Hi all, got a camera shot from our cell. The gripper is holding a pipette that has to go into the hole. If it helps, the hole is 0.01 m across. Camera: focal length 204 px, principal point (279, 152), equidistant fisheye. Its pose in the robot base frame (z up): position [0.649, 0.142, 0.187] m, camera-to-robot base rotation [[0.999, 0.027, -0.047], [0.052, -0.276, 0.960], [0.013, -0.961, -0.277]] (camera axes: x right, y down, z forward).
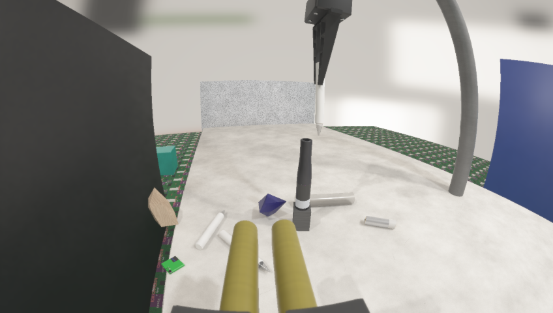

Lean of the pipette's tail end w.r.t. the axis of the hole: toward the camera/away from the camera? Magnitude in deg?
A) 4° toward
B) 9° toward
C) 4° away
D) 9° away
D
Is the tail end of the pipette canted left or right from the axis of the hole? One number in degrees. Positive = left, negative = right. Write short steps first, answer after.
Tip at (318, 135)
50 mm back along its center line: (320, 96)
If it were straight, that would be at (320, 96)
The difference has a component of 0.7 px left
At about 0.79 px/mm, that's 0.7 / 0.79 = 0.9 mm
Its tail end leans asin(0.9 / 50) = 1° that way, so its tip points right
Answer: 1
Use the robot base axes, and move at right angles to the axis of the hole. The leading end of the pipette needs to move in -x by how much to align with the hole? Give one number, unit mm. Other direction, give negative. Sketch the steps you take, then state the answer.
Move right ≈ -15.2 mm, along [0.99, -0.12, -0.01]
Move away from the camera ≈ -15.5 mm, along [0.12, 0.99, 0.07]
x: -15.2 × 0.99 + -15.5 × 0.12 = -16.9 mm
Answer: 16.9
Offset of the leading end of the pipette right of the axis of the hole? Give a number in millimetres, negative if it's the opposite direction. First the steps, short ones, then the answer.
Tip at (318, 135), hole at (306, 139)
Gap along the axis ≈ 2.1 mm
Pushed straight in, it lands at (318, 137)
Its miss has a component of 11.9 px right
Scale that way ≈ 0.79 px/mm
Offset = 11.9 / 0.79 = 15.1 mm
Answer: 15.1
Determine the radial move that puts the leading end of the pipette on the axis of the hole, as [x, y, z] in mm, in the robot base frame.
[-16.9, -13.5, -1.0]
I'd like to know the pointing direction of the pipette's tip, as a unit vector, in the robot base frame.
[0.00, -0.09, -1.00]
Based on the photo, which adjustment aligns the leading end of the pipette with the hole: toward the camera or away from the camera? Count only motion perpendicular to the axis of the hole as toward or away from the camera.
toward
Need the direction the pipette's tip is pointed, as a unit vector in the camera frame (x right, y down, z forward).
[-0.02, 0.98, 0.19]
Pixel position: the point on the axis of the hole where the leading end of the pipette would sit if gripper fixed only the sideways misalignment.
(306, 138)
